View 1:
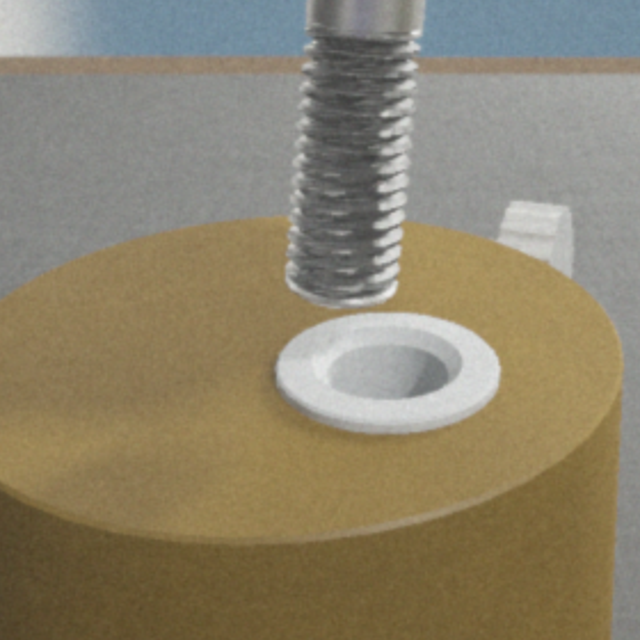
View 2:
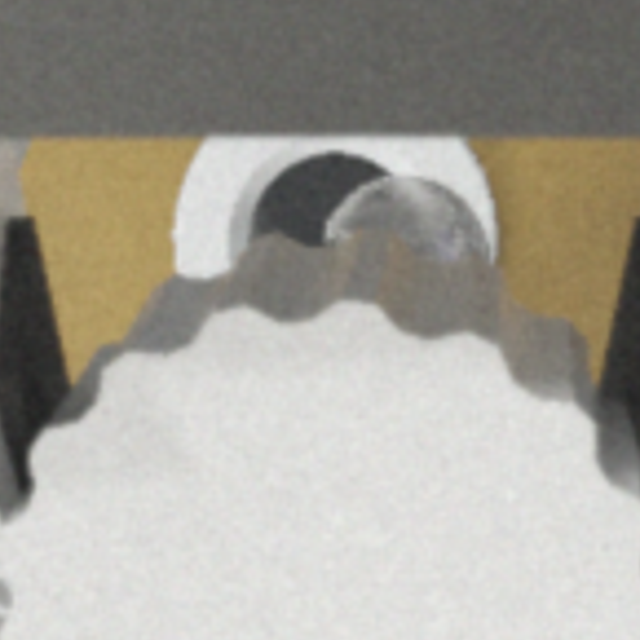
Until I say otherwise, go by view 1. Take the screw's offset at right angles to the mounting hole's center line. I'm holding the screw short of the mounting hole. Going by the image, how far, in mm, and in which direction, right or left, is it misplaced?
6.6 mm, left
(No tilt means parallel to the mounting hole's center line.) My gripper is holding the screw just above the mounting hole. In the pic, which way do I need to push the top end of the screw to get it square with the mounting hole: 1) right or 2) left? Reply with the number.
2
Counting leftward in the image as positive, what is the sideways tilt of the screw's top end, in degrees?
-5.4°
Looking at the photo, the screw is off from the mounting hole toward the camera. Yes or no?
Yes
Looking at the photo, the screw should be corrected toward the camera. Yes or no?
No
